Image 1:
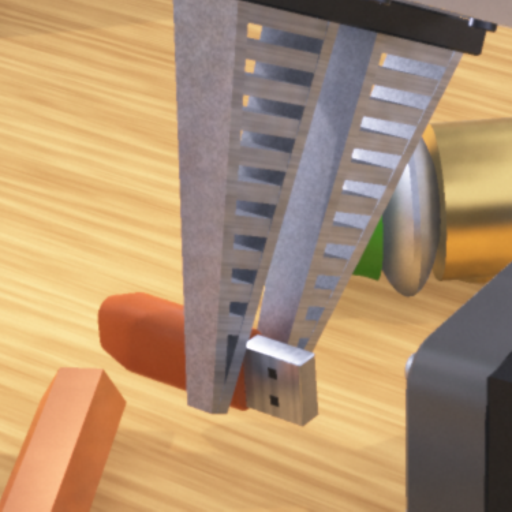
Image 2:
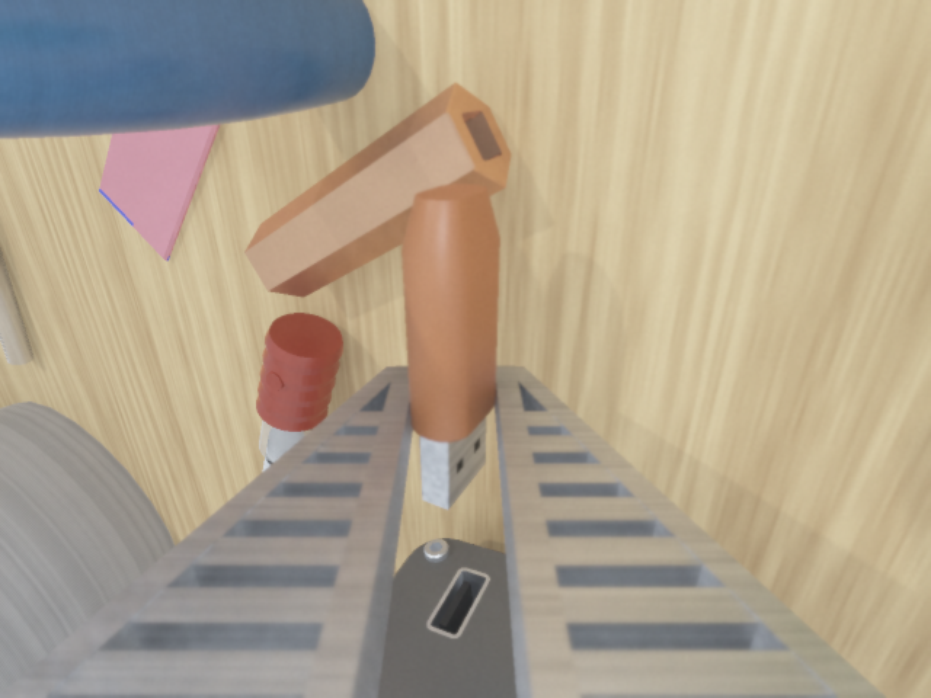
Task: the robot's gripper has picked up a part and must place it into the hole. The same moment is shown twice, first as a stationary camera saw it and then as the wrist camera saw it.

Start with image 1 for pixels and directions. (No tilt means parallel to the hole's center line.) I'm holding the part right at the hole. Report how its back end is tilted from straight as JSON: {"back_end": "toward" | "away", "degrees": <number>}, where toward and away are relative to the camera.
{"back_end": "away", "degrees": 5}
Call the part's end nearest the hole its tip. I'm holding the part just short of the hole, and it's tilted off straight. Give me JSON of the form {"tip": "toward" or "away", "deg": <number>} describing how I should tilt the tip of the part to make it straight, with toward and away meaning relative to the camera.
{"tip": "away", "deg": 5}
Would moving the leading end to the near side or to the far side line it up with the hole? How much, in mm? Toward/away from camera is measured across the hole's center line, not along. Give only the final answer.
1.8 mm to the near side
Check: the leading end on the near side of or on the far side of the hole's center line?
far side
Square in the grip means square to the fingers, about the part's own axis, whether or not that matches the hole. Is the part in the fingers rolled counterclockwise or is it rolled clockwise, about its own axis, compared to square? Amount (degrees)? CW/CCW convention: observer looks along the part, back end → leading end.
28 degrees clockwise
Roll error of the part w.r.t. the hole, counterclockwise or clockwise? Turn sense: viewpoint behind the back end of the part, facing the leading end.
clockwise
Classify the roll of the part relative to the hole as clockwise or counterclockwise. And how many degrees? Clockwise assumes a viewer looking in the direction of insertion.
2 degrees clockwise
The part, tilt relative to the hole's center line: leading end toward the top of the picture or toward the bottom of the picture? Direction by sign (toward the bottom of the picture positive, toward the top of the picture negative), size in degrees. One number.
+2
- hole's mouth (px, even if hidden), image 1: (447, 439)
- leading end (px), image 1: (309, 390)
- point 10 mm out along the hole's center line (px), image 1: (392, 423)
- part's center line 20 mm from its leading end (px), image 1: (213, 358)
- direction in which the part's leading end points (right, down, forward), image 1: [0.81, 0.22, -0.55]
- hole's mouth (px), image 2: (459, 600)
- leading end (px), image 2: (455, 481)
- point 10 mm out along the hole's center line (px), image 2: (453, 558)
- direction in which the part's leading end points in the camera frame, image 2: [0.00, 0.89, 0.45]
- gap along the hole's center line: 26.7 mm
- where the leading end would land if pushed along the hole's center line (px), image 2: (470, 605)
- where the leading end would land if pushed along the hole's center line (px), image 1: (453, 431)
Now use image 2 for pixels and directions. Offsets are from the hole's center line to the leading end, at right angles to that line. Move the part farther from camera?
Yes
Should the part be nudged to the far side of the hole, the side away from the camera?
Yes
